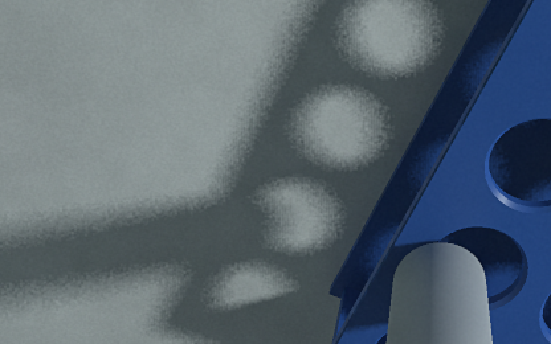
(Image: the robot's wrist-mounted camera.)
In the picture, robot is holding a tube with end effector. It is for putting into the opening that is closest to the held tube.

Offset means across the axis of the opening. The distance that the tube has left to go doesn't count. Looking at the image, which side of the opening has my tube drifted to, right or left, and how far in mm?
Left, 8.5 mm
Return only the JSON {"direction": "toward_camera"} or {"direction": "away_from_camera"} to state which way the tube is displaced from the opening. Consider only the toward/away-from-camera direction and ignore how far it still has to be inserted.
{"direction": "away_from_camera"}
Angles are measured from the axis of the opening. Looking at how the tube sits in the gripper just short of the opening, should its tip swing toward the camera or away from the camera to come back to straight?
Its tip should swing 6° toward the camera.
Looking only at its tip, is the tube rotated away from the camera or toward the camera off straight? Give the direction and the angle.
Away from the camera, 6°
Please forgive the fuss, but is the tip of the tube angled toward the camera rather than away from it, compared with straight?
No
